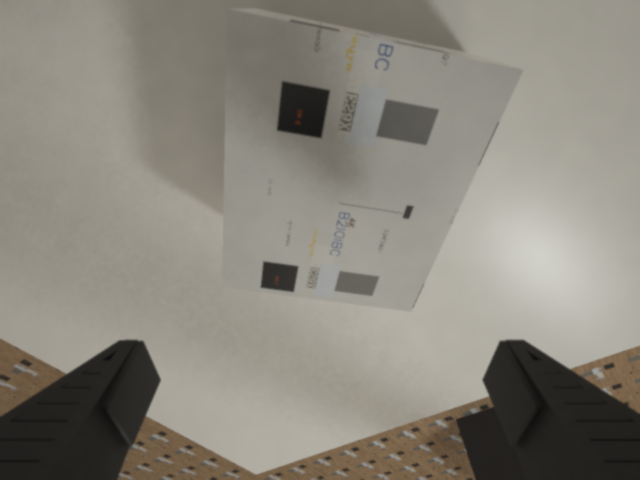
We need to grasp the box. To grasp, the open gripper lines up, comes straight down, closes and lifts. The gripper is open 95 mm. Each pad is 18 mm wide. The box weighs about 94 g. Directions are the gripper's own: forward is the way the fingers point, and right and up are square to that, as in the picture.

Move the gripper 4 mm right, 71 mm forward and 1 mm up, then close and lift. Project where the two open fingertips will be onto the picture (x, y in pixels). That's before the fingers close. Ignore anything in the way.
(224, 224) and (434, 223)

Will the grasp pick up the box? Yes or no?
Yes
